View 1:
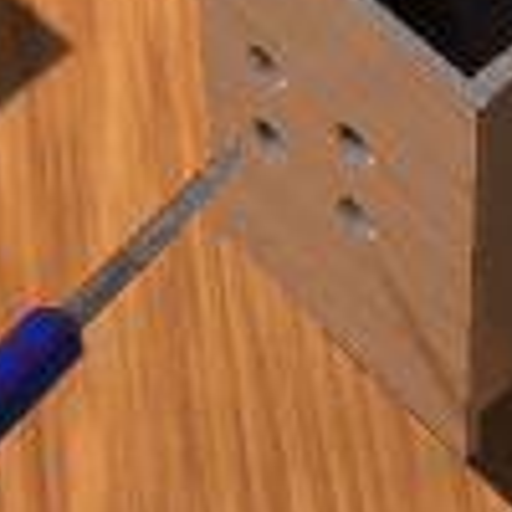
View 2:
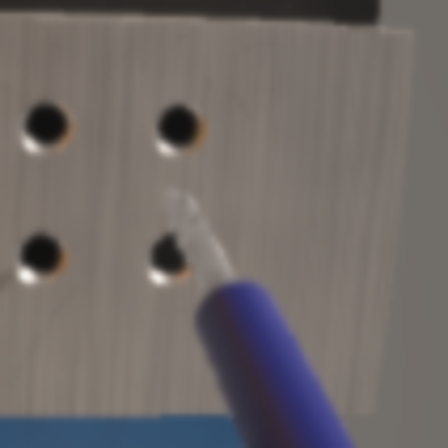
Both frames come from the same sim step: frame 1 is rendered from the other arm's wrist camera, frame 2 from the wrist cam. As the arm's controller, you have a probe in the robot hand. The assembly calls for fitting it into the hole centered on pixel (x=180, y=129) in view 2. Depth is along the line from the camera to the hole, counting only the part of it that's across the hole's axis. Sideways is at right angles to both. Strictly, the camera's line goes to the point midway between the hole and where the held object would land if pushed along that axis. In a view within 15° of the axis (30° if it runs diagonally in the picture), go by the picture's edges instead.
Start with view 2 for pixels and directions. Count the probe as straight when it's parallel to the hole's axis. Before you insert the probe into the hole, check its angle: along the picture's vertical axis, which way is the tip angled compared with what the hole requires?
Up

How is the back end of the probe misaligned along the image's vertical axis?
Tilted down

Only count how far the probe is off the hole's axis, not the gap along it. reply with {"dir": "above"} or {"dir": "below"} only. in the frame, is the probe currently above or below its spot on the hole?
{"dir": "below"}
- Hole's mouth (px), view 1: [265, 66]
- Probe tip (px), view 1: [240, 145]
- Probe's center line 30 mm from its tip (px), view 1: [57, 331]
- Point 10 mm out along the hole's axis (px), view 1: [197, 117]
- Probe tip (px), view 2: [168, 187]
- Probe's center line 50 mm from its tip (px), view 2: [294, 440]
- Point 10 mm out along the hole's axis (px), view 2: [201, 149]
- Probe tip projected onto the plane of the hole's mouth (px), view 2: [153, 170]
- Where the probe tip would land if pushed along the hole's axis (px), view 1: [293, 105]
